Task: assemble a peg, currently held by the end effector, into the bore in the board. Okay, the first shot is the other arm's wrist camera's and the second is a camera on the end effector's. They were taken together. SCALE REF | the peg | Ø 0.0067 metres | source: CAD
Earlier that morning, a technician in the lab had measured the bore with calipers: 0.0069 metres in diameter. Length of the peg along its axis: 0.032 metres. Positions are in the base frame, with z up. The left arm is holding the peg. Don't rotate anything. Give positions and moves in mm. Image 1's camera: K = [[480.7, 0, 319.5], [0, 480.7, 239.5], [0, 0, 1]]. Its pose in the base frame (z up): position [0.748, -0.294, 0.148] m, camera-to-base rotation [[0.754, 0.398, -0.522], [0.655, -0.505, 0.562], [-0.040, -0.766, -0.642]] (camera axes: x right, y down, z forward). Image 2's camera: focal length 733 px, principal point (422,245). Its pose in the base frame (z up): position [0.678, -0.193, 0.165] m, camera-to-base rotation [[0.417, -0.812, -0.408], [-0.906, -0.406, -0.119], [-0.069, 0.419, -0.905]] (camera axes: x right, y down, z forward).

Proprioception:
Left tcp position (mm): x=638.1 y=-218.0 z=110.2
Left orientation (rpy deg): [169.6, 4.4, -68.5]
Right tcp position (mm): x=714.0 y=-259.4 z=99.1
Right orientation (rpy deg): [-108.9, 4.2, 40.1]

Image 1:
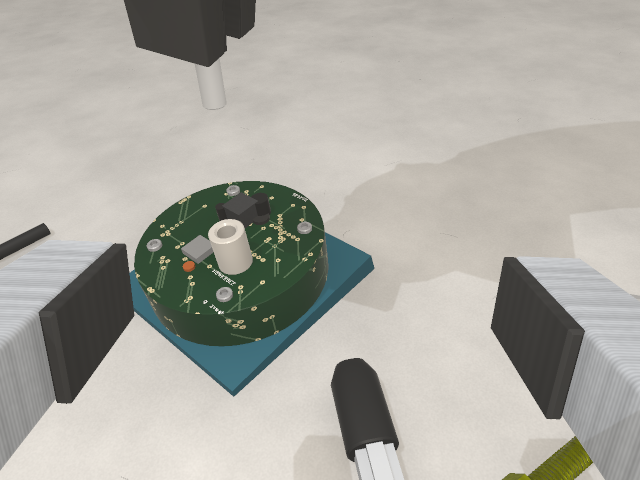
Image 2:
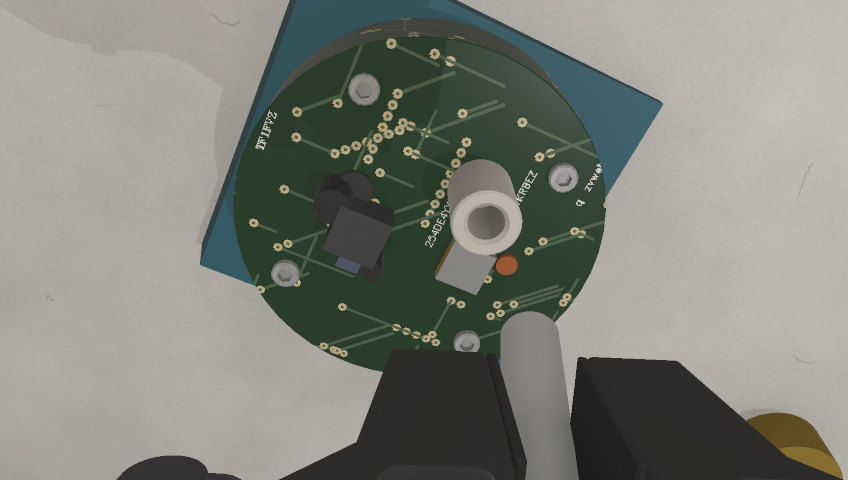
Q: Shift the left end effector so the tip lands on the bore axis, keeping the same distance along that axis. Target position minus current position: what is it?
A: x=-8.6 y=-3.4 z=-0.3
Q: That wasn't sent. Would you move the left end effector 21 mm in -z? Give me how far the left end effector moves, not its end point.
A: x=0.0 y=0.0 z=-21.0
